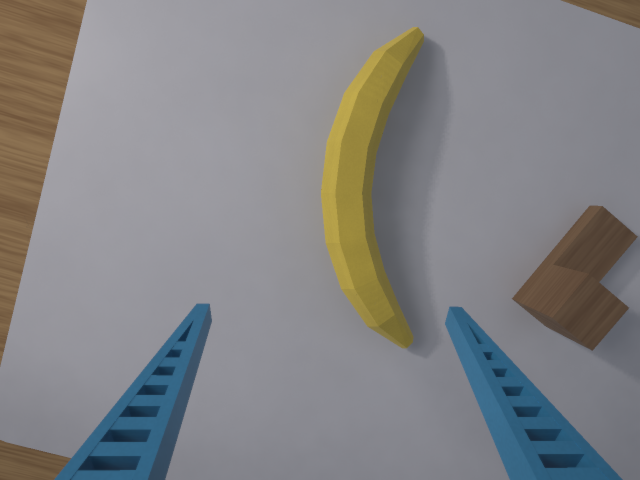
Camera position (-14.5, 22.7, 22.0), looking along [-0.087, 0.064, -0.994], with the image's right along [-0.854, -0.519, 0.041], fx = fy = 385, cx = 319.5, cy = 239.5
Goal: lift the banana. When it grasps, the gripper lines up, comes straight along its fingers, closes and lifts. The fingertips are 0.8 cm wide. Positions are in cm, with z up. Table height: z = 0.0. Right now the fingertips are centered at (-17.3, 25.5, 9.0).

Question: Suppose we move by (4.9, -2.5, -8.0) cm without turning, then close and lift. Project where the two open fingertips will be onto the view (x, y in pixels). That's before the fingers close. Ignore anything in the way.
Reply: (189, 183) and (342, 187)

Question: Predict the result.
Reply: A finger hits the banana on the way in.

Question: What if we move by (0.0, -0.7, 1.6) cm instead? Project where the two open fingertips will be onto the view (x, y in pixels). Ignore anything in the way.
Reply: (210, 307) and (477, 310)

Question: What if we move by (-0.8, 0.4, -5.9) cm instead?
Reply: (249, 294) and (413, 296)
